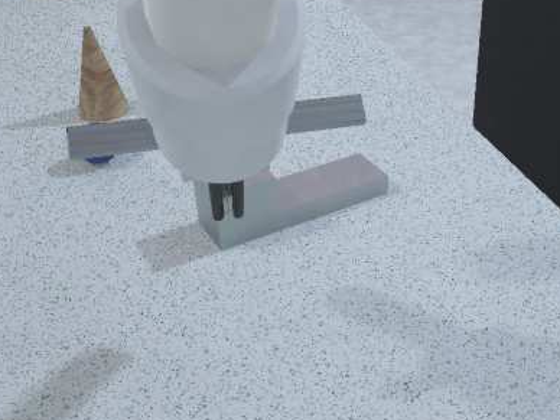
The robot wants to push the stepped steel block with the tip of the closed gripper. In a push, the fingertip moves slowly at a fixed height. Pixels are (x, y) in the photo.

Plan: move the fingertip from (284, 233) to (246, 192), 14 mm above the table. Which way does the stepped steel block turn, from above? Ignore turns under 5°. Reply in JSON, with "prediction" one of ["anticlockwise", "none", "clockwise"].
{"prediction": "clockwise"}
